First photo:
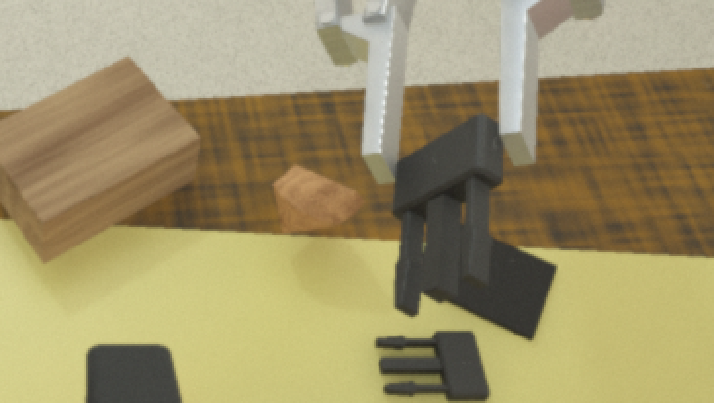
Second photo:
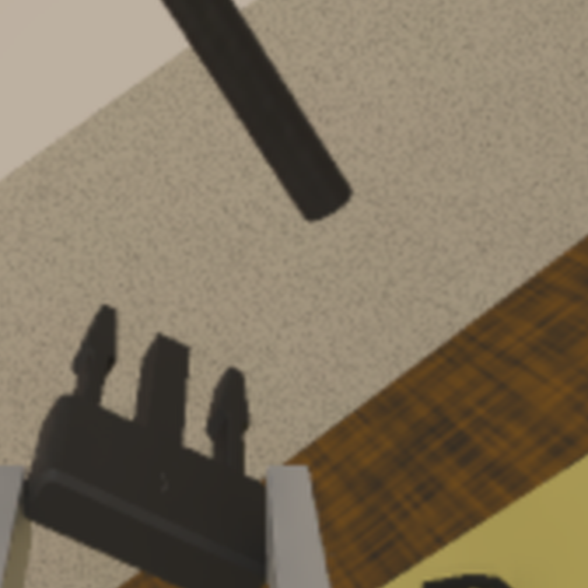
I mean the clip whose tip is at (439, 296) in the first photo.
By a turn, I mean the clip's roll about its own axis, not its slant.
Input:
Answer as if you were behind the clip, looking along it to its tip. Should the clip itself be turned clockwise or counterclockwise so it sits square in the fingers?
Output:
counterclockwise
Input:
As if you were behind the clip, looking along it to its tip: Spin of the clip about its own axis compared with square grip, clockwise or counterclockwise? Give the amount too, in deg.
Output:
clockwise, 29 deg
